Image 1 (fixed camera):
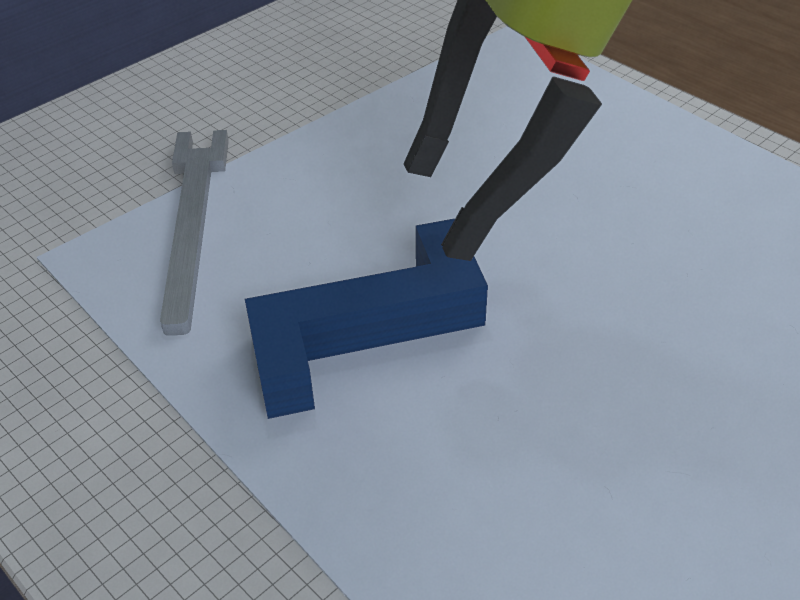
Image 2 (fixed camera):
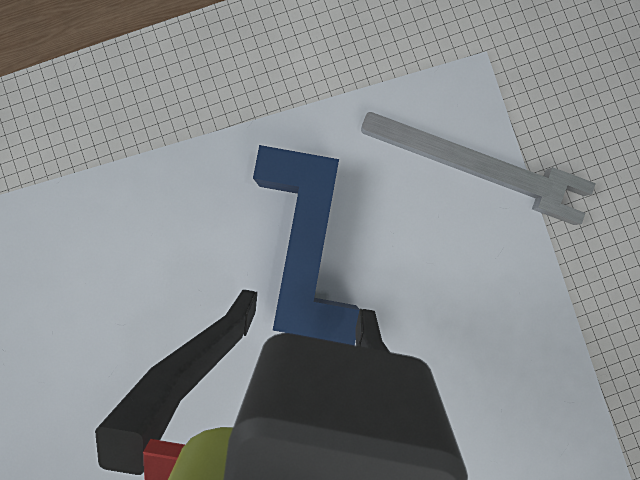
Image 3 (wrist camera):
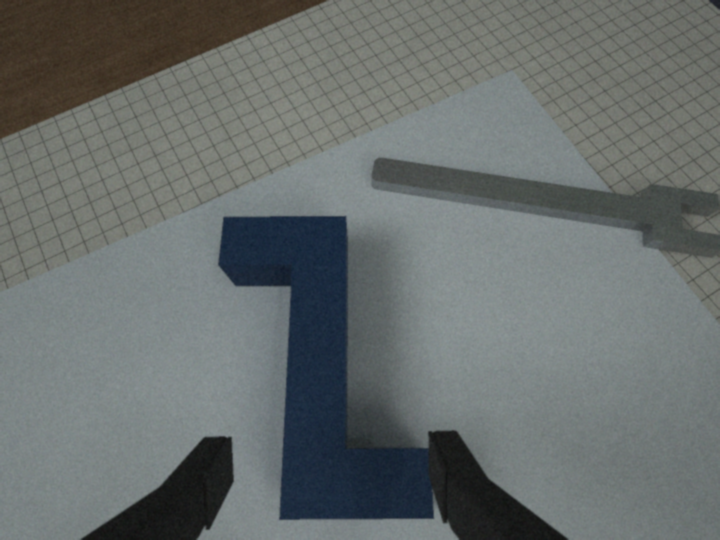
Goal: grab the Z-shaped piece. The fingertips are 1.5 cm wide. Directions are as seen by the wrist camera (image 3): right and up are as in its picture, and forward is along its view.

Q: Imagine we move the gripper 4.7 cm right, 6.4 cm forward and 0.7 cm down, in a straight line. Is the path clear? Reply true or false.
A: false

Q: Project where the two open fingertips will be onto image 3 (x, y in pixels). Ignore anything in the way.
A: [372, 416] and [508, 413]
